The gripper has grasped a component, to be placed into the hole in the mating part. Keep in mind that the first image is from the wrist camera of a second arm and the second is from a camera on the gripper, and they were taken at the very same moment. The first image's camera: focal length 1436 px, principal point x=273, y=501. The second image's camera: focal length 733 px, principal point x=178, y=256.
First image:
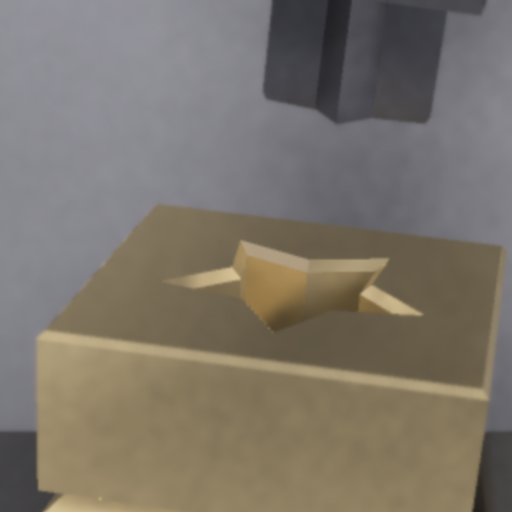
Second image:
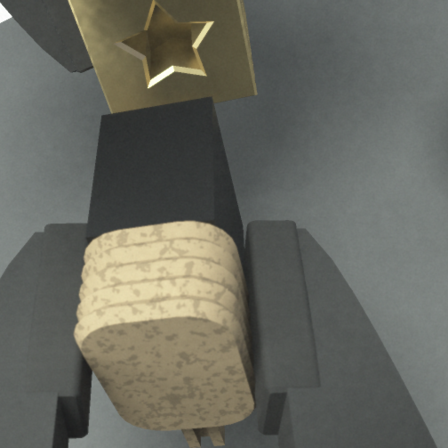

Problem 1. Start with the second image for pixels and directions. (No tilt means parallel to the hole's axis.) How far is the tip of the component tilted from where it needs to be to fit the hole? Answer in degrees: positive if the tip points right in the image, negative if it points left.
+2°
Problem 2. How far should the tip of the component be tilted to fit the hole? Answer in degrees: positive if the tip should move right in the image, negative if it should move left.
-2°
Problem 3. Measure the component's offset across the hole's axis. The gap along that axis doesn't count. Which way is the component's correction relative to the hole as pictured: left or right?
Left
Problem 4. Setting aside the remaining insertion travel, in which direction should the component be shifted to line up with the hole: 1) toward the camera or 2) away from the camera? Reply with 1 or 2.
1
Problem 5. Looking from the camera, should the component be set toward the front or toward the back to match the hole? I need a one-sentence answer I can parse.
It should be set toward the front.
